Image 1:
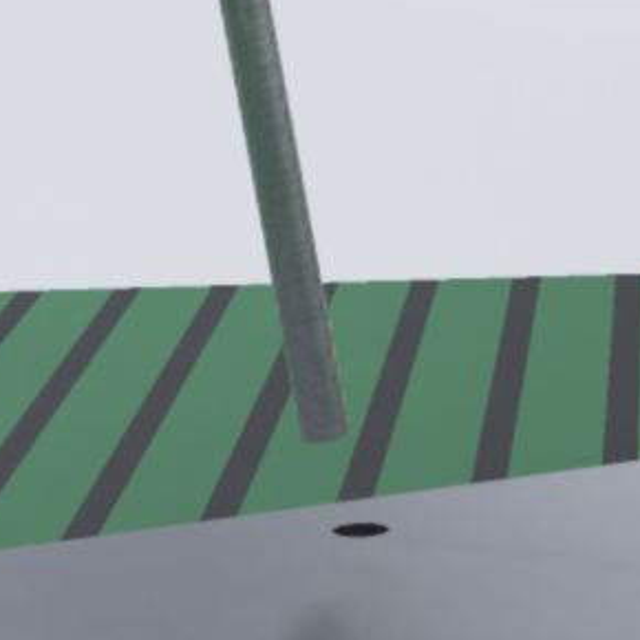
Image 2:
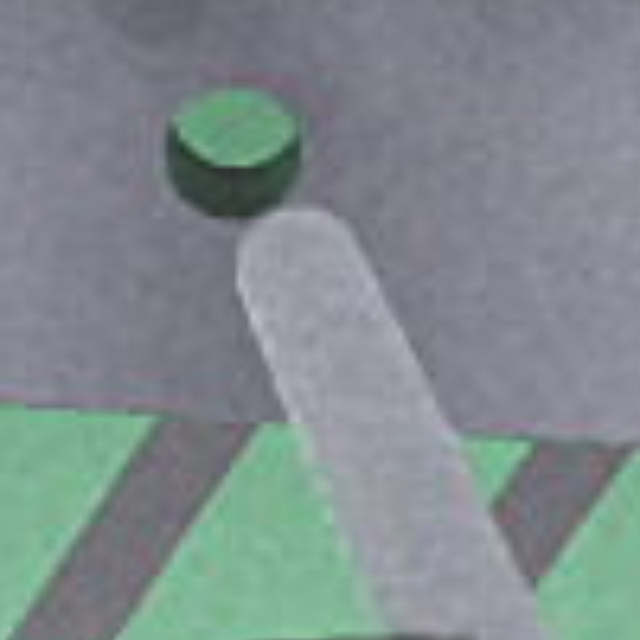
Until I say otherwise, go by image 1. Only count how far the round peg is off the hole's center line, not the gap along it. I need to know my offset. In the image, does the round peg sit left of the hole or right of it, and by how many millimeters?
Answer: Left of it, 3 mm

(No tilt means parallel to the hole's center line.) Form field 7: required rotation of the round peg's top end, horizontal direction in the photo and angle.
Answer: Right, 8°

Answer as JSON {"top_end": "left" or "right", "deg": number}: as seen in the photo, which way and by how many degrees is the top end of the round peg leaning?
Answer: {"top_end": "left", "deg": 8}

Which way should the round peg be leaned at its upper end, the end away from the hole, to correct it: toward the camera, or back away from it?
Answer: Back away from it

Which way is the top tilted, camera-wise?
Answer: Toward the camera.
